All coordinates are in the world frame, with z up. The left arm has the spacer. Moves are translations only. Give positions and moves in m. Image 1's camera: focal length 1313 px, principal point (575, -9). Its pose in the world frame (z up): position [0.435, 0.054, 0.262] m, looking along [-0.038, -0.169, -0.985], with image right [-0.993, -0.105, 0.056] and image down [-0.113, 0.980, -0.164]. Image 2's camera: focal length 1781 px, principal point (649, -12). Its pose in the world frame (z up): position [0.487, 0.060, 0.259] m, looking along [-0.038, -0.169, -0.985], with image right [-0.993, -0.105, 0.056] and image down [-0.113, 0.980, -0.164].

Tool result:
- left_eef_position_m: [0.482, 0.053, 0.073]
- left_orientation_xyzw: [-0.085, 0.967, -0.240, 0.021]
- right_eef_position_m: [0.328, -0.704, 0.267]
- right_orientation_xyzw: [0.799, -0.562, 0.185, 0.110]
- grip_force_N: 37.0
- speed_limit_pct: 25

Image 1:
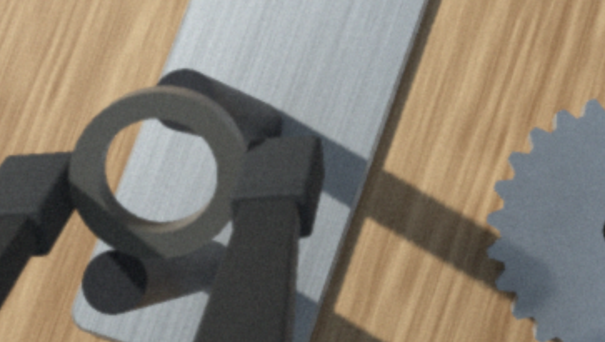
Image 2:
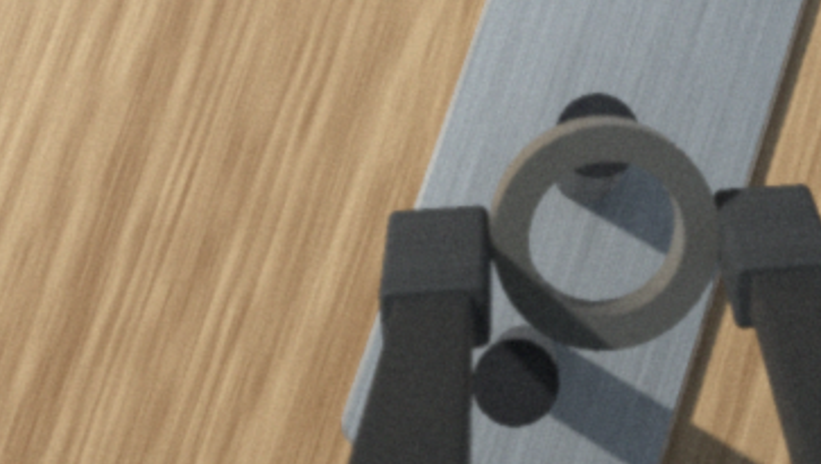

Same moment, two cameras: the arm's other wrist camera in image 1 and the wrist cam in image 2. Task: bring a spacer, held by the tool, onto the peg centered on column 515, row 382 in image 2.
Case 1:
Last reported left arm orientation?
[-0.085, 0.967, -0.240, 0.021]
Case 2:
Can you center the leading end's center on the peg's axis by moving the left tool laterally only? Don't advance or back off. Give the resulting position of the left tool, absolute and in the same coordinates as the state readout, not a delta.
[0.489, 0.070, 0.073]
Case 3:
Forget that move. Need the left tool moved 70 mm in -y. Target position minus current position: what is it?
[0.000, -0.070, 0.000]
